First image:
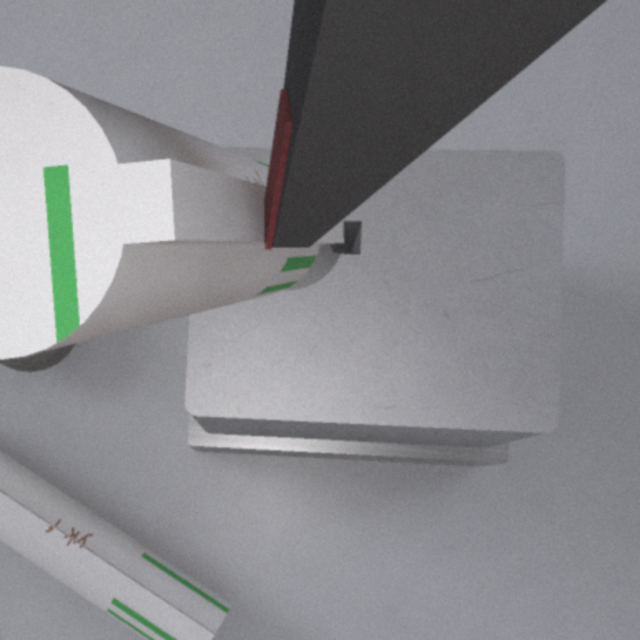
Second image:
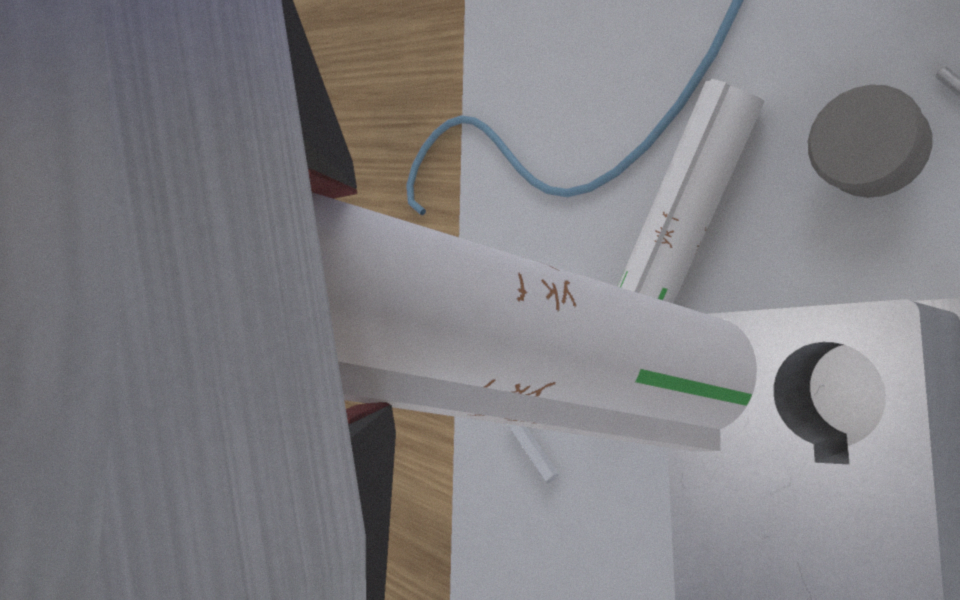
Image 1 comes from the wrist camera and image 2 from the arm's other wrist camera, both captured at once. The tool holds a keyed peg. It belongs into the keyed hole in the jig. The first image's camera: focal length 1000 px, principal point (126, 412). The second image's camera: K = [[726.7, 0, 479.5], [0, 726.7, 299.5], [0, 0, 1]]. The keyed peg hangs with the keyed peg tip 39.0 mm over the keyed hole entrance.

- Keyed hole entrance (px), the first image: (287, 236)
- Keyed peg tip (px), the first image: (257, 231)
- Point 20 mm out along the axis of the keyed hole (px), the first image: (290, 207)
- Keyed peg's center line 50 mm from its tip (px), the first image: (173, 226)
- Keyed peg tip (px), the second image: (706, 374)
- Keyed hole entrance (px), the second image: (826, 394)
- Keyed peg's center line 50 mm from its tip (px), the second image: (485, 321)
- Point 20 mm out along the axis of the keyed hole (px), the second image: (797, 398)
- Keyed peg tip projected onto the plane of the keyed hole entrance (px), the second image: (778, 370)
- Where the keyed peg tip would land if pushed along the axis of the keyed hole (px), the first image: (259, 282)

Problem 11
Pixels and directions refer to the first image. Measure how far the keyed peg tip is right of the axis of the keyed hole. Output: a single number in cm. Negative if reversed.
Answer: -0.6

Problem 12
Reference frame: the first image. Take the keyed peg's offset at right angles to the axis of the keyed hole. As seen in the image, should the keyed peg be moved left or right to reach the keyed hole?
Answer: Right

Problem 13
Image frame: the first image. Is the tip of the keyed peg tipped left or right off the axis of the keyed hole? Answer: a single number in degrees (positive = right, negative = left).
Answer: 11

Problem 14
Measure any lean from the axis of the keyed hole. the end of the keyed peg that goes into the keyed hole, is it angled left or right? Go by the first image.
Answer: right

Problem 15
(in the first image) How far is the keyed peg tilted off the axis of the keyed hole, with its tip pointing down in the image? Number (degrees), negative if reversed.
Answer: -14

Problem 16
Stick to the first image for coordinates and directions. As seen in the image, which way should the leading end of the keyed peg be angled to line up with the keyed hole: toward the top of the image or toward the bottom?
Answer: bottom

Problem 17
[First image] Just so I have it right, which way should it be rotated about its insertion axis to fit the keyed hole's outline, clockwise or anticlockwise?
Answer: Clockwise

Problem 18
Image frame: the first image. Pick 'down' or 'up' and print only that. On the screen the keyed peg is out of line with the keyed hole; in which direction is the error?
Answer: down

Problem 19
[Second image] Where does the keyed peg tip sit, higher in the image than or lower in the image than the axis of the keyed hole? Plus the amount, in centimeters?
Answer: Higher, 0.6 cm

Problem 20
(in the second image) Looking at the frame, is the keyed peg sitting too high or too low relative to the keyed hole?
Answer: Too high
